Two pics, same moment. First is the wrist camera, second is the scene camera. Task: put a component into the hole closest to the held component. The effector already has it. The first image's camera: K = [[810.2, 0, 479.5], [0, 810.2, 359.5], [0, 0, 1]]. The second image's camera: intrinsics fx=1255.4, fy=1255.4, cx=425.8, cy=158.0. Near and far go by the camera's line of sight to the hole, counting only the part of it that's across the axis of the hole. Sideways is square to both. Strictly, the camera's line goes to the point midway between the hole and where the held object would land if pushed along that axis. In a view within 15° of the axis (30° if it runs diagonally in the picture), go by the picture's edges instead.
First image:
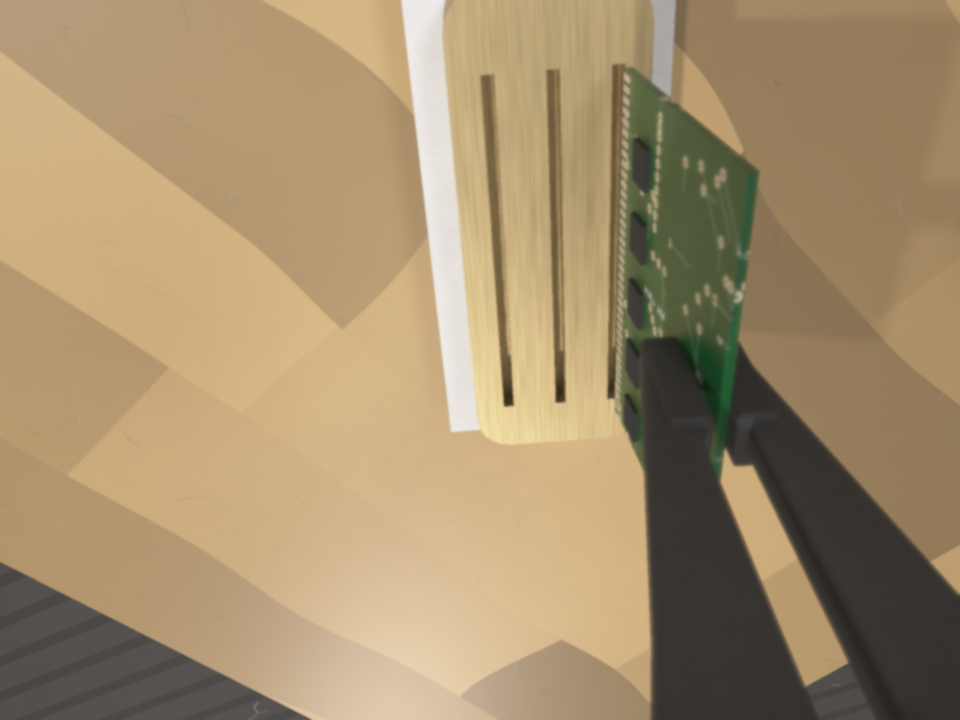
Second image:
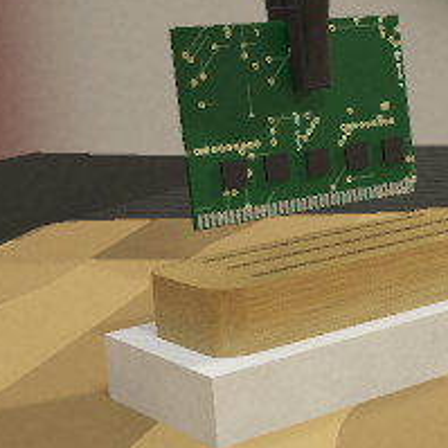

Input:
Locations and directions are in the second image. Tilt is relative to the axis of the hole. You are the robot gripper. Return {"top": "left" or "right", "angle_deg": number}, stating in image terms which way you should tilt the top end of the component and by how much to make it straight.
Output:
{"top": "right", "angle_deg": 3}
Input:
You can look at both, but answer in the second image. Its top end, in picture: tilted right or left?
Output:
left
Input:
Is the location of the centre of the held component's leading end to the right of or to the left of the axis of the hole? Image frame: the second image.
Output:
Left
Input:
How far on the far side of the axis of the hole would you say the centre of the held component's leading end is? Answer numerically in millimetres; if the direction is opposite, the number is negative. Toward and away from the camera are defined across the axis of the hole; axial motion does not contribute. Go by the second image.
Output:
-1
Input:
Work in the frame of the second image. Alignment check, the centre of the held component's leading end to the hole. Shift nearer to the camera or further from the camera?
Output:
Further
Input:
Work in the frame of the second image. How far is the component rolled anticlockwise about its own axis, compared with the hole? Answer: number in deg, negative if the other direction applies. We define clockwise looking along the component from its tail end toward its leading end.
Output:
0
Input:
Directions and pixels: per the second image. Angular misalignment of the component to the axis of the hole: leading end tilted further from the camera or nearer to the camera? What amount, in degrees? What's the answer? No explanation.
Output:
Nearer, 6°
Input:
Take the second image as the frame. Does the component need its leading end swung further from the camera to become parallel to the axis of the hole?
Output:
Yes
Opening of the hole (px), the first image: (615, 251)
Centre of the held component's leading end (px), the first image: (622, 259)
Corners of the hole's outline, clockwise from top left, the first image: (612, 68), (626, 67), (618, 396), (607, 396)
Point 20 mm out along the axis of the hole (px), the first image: (632, 295)
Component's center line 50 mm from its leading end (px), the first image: (713, 400)
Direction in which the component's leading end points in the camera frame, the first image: [-0.14, -0.54, 0.83]
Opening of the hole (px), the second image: (320, 236)
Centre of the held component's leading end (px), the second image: (313, 209)
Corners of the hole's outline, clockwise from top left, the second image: (202, 260), (418, 214), (424, 215), (207, 262)
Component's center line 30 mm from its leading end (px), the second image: (301, 106)
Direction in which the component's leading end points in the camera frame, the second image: [0.11, 0.99, 0.05]
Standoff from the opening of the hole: 8 mm
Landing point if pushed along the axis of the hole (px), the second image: (314, 237)
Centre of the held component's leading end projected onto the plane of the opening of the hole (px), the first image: (615, 243)
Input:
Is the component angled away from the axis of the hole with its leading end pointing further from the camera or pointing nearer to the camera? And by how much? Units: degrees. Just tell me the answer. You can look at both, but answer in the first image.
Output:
Nearer, 3°
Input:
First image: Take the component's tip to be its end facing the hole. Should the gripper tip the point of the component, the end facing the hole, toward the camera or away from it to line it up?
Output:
Away from it
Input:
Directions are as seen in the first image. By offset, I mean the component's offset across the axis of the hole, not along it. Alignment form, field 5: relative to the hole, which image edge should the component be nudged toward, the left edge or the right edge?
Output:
Left edge
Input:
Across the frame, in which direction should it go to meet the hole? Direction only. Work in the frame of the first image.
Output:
left
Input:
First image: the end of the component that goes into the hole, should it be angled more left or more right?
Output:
right
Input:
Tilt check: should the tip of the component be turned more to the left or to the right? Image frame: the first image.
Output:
right
